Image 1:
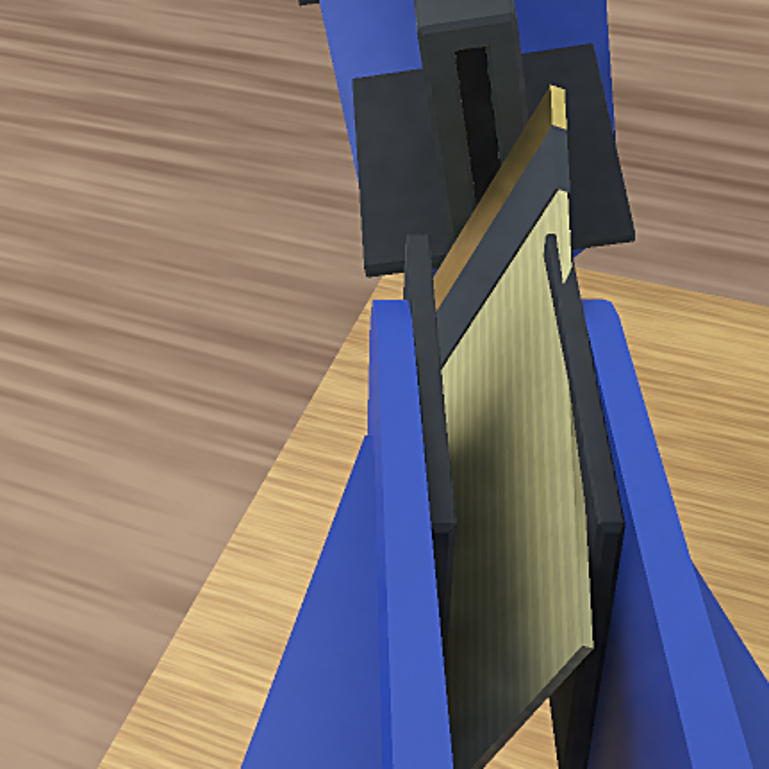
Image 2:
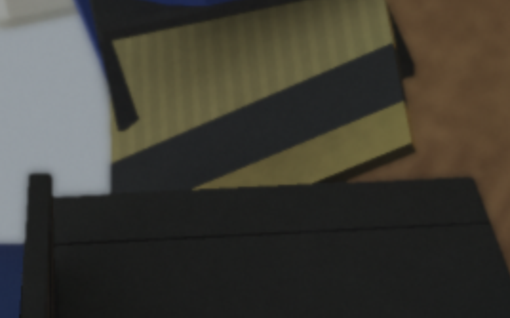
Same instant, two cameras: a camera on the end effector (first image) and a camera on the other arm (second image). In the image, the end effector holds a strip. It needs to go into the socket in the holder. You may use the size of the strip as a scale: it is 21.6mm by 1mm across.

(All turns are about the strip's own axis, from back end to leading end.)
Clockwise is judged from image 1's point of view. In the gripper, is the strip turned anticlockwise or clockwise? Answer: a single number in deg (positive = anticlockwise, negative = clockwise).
-20
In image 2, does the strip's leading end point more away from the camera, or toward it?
toward
